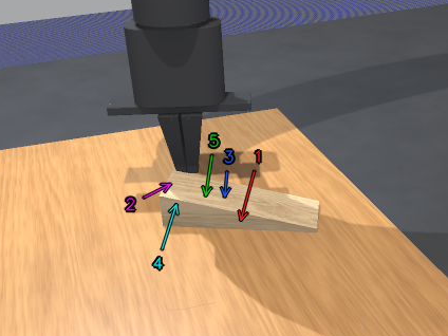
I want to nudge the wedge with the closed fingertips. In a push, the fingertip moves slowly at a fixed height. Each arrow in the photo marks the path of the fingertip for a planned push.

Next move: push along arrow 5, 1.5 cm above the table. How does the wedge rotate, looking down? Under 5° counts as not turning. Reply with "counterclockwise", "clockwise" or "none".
counterclockwise

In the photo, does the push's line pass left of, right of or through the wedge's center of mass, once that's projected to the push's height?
Left of it

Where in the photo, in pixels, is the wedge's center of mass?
(223, 204)

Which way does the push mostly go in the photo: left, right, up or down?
down

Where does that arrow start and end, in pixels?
From (212, 155) to (205, 195)
